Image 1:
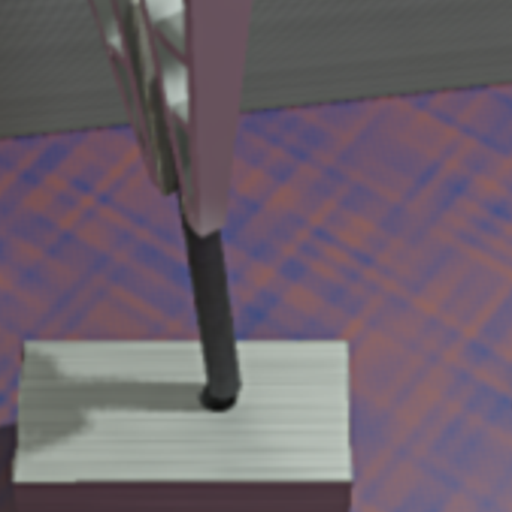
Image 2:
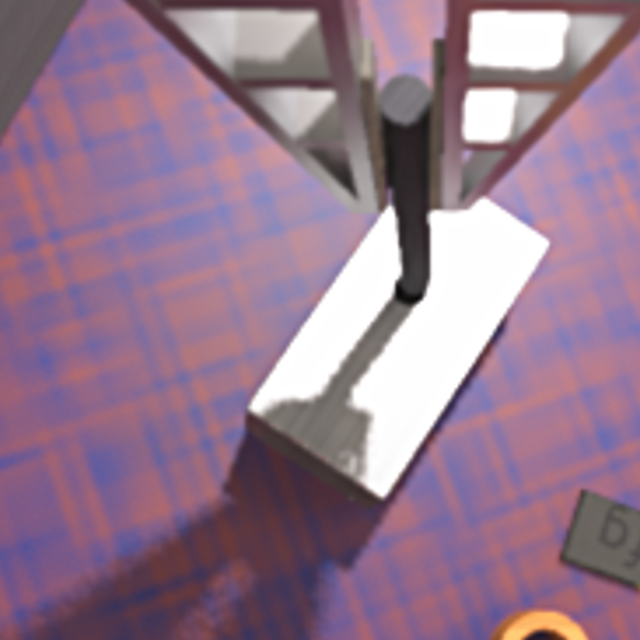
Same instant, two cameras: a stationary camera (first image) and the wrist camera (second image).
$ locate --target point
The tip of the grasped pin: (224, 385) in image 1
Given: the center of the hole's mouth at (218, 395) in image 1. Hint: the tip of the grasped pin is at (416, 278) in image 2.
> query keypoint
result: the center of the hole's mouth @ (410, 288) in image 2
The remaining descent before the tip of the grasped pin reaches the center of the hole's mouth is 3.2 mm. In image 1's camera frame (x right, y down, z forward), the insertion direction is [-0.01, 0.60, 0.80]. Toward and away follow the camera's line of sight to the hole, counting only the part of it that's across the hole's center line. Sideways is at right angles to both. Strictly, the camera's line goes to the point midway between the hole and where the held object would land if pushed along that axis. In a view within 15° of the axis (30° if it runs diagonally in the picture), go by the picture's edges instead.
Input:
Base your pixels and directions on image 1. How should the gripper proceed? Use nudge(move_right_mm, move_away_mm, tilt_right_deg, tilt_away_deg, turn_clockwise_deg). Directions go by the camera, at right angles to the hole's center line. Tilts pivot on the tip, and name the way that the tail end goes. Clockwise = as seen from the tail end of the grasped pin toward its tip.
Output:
nudge(-1.1, 0.0, 5, -9, 0)

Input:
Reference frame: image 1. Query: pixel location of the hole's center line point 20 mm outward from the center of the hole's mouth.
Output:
(217, 333)

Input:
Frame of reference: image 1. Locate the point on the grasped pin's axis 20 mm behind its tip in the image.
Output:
(213, 310)

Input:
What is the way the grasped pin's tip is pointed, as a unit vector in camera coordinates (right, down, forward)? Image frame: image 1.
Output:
[0.08, 0.71, 0.70]

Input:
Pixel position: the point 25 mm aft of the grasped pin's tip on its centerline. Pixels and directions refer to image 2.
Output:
(413, 235)

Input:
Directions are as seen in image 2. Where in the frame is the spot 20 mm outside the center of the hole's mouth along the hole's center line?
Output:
(428, 257)

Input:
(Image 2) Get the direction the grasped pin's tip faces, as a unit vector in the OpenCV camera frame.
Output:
[-0.02, 0.18, 0.98]

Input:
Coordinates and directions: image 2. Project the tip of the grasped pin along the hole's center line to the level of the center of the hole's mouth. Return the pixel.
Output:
(413, 283)

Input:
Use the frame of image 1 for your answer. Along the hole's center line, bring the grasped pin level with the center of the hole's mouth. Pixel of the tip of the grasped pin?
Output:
(224, 395)
